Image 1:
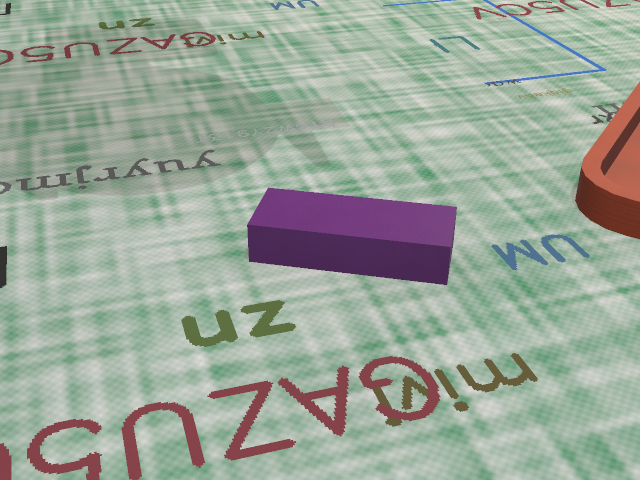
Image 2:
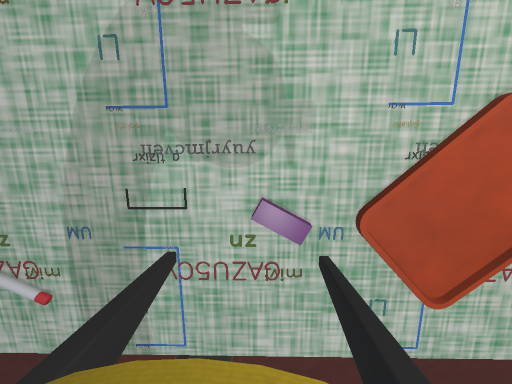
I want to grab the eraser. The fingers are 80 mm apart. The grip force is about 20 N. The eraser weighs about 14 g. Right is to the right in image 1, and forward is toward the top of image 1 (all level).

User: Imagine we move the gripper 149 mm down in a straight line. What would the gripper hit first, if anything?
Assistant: The table
